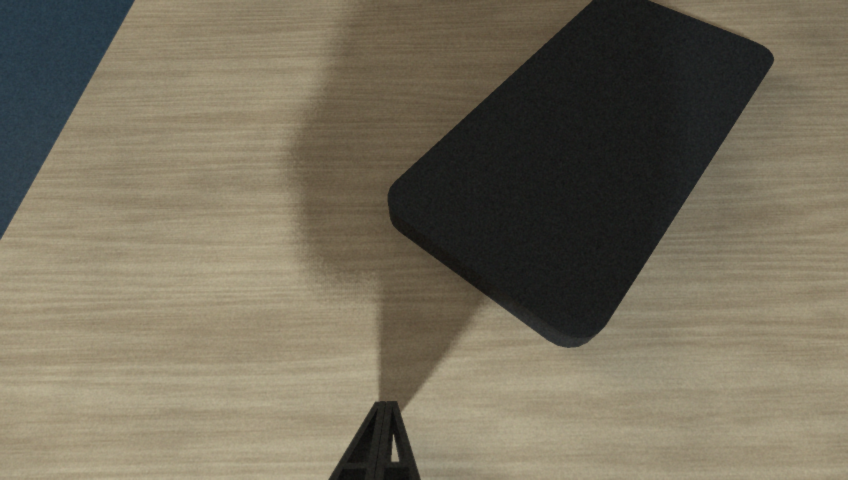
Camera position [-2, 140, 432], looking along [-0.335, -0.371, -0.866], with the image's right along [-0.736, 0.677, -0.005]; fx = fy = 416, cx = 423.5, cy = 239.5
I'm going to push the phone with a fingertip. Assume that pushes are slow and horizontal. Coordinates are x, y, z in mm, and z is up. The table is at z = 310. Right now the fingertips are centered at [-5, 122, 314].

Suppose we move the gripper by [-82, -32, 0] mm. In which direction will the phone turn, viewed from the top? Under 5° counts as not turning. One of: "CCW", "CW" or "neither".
CW

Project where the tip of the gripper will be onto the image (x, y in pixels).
[503, 175]
